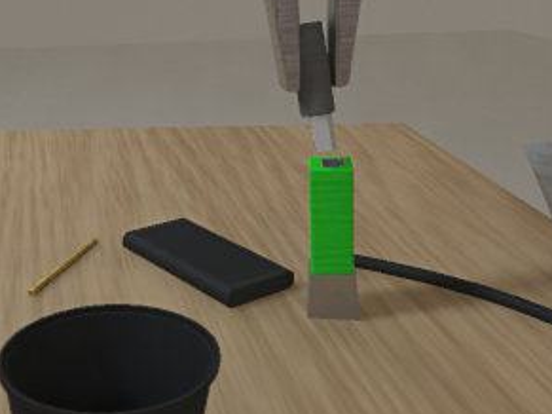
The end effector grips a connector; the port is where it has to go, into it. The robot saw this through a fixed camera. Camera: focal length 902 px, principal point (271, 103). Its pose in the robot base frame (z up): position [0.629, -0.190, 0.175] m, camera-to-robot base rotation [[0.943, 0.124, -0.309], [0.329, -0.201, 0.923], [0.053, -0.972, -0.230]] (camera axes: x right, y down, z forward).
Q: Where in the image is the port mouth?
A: (330, 162)
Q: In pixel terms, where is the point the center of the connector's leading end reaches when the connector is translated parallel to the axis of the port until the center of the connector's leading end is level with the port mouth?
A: (323, 166)
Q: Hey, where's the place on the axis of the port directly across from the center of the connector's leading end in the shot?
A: (330, 146)
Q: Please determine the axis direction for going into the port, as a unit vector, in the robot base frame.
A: [0.07, 0.03, -1.00]
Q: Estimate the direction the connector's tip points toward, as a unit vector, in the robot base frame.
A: [0.25, -0.09, -0.97]
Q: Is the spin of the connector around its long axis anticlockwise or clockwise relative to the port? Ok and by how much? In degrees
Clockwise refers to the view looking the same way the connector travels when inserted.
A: Unclear from this view: probably between 7 deg clockwise and 25 deg anticlockwise. I'd look again from closer, or from another side.
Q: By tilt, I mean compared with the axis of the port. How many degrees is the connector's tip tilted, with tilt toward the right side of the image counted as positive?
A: 8°
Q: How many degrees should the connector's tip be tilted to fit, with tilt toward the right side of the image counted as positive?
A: -8°
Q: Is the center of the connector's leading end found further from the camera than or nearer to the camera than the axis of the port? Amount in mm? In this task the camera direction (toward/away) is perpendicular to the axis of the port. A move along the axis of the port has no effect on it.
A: Can't tell exactly from this view: somewhere between 12.0 mm nearer and 1.0 mm nearer. I'd look again from closer, or from another side.
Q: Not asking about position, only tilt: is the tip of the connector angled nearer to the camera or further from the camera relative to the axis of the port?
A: Nearer
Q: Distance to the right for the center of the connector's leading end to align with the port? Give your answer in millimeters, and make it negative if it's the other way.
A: +2.9
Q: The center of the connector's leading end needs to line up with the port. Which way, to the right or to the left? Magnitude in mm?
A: Right, 2.9 mm
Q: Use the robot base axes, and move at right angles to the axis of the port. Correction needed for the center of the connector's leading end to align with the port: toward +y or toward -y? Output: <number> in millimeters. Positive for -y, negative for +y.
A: -5.2
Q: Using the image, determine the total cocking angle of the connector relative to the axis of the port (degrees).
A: 12 deg
